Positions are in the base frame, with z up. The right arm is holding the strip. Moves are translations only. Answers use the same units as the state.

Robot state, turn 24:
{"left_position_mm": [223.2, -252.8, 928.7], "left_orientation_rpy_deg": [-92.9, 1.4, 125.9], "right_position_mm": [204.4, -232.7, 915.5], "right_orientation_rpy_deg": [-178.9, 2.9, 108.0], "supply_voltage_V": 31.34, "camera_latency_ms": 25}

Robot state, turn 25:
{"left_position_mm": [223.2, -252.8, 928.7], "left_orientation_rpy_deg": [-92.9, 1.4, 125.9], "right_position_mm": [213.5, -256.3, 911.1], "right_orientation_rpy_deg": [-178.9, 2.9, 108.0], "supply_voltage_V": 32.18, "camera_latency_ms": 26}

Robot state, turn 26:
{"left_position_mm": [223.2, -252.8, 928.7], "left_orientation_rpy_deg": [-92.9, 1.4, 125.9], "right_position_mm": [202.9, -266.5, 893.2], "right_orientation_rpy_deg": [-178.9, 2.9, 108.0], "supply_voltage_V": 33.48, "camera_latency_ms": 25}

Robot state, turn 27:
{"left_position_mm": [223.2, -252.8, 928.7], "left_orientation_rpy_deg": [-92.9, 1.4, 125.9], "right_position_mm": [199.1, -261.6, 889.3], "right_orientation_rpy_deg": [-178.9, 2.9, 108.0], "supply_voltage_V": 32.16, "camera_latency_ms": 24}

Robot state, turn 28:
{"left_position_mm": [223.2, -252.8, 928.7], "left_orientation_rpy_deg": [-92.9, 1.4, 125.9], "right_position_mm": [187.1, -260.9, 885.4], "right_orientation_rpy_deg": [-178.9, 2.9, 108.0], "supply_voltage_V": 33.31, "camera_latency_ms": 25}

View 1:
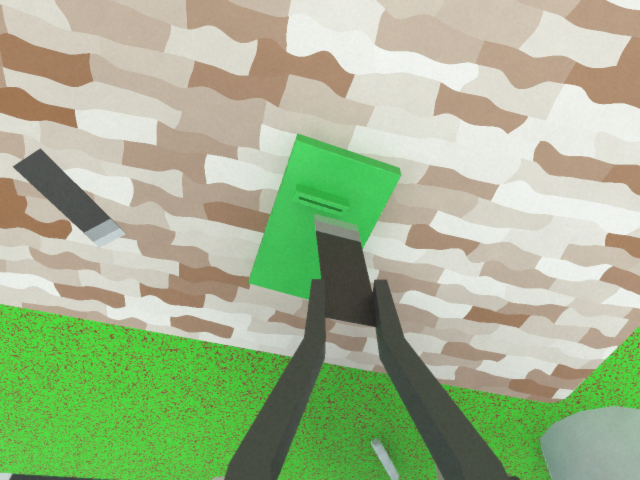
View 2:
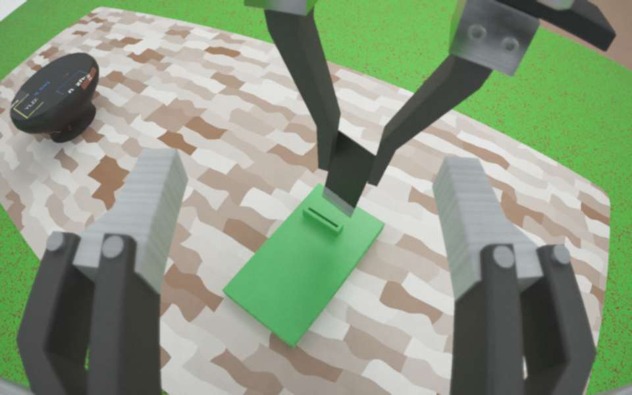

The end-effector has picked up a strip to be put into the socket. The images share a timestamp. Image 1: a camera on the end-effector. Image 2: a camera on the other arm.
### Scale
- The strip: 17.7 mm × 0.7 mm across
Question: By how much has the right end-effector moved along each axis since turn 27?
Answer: [-12.0, 0.7, -3.9]

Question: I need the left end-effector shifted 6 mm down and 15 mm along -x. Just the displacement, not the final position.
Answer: [-15.0, 0.0, -6.0]

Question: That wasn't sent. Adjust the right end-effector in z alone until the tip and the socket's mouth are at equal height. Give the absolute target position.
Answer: [187.1, -260.9, 873.8]
